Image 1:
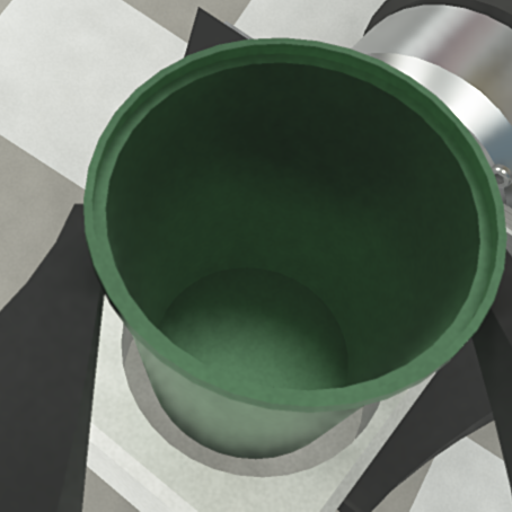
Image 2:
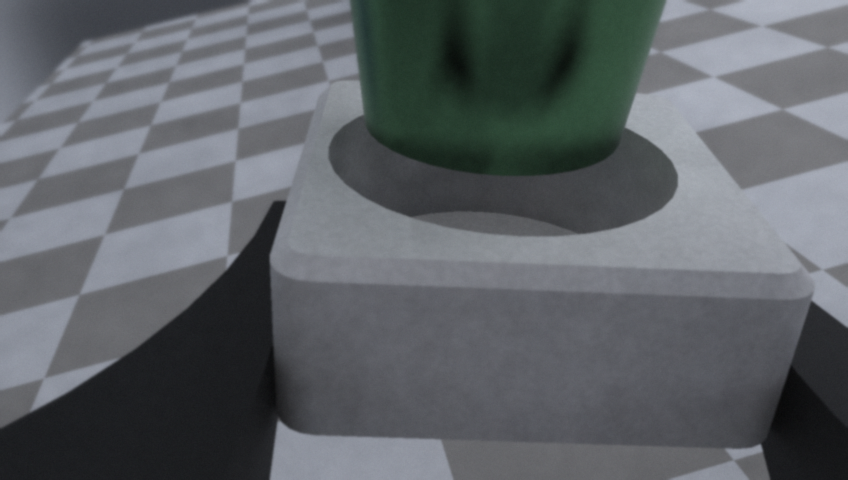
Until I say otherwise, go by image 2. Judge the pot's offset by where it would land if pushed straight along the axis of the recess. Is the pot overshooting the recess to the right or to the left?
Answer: left
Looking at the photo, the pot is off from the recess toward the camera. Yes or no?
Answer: No
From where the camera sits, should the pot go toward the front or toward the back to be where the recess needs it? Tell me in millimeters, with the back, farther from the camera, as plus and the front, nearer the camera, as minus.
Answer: -3 mm
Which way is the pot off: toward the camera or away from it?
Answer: Away from the camera, 3 mm.
